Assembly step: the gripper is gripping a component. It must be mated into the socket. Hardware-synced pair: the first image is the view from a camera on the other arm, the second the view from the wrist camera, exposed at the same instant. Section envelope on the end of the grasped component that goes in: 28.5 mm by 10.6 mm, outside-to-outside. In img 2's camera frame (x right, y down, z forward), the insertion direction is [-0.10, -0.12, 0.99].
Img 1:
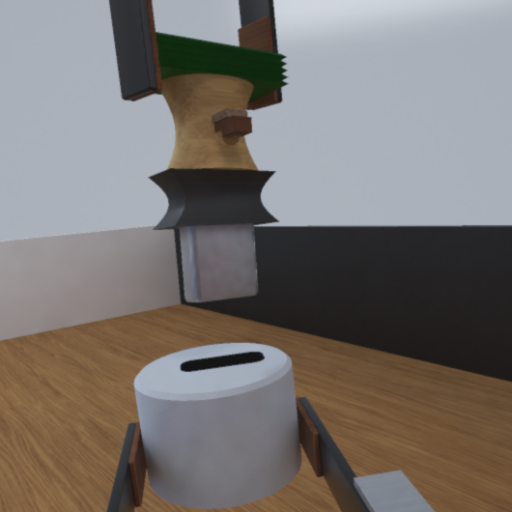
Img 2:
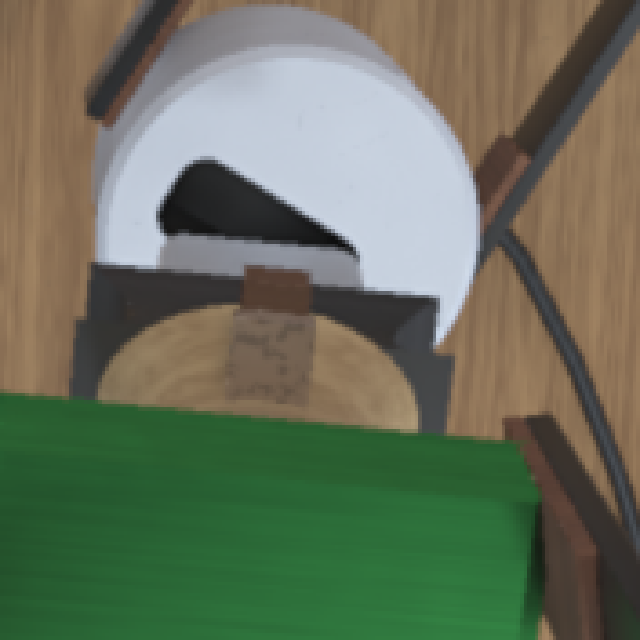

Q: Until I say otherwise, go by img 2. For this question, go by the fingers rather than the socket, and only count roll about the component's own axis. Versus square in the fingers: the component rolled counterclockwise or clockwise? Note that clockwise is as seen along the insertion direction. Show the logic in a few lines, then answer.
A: Across its leading end, its midline runs from x=163, y=267 to x=353, y=286
Square in the fingers, that would run from x=163, y=287 to x=353, y=266
So it's rolled about 13° clockwise
Answer: Clockwise
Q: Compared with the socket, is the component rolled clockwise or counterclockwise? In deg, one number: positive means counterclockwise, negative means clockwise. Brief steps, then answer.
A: Across its leading end, its midline runs from x=163, y=267 to x=353, y=286
Matched to the socket, that would run from x=177, y=226 to x=338, y=326
So it's rolled about 27° counterclockwise
Answer: 27
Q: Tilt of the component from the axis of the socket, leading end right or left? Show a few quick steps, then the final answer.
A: Leading end at x=258, y=276
50 mm back along its center line: x=257, y=425
If it were straight, that would be at x=299, y=404
The difference has a component of 46.6 px left
At about 8.62 px/mm, that's 46.6 / 8.62 = 5.4 mm
Its back end leans asin(5.4 / 50) = 6° that way, so its leading end points right
Answer: Right
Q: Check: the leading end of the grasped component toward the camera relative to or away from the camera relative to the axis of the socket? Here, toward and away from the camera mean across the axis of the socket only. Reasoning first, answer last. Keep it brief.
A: Img 2: leading end at x=258, y=276, socket at x=259, y=240
Img 1: leading end at x=222, y=298, socket at x=222, y=361
Let g be the gap along the axis, d the offset away from img 2's camera, and s the offset to the right in img 2
s ≈ -1.8 mm
In img 2 it looks 4.7 mm out along the axis: 0.29 g + 0.96 d + 0.01 s = 4.7
In img 1 it looks 23.4 mm out along the axis: 0.95 g + 0.18 d - 0.24 s = 23.4
Solving: g = 24.7 mm, d = -2.5 mm
Answer: Toward
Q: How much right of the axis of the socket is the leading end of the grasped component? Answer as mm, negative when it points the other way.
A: -1.8
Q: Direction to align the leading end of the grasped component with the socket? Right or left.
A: Right
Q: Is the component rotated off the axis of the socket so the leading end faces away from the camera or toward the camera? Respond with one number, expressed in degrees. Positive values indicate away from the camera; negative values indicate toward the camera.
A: -1
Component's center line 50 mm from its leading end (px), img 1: x=212, y=165
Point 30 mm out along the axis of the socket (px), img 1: x=212, y=285
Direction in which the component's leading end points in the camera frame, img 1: [0.07, 1.00, 0.05]
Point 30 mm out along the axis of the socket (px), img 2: x=279, y=300
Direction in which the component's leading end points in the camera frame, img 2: [0.00, -0.17, 0.99]
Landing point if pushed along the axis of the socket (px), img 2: x=243, y=229
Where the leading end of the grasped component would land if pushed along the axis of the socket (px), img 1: x=230, y=360
